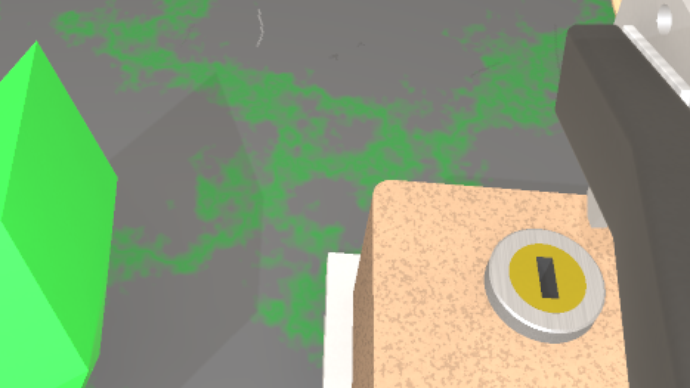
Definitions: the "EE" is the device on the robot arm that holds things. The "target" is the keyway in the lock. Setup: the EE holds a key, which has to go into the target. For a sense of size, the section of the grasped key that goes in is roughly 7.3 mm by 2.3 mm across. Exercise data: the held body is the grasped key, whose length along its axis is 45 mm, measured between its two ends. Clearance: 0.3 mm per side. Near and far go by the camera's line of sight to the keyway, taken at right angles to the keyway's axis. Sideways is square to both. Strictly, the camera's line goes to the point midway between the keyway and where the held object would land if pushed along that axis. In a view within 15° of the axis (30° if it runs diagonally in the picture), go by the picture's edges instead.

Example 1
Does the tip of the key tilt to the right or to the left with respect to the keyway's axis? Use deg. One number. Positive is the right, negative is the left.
5
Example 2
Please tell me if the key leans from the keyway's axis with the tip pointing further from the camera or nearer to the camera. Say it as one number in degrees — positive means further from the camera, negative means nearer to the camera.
-4
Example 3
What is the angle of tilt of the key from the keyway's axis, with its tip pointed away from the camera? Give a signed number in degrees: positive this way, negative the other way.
-4
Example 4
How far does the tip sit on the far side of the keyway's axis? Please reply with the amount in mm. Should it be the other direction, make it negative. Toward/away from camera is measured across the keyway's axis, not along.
-0.8
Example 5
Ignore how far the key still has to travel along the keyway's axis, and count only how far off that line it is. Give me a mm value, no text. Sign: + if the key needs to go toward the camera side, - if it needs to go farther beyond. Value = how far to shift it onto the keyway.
-0.8
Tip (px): (596, 221)
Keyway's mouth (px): (547, 277)
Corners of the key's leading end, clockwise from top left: (587, 216), (602, 216), (606, 227), (591, 227)
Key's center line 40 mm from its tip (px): (677, 21)
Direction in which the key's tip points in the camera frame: [0.00, 0.75, 0.66]
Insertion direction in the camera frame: [-0.03, 0.68, 0.73]
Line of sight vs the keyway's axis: 33°
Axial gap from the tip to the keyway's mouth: 21.6 mm
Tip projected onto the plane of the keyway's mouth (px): (558, 288)
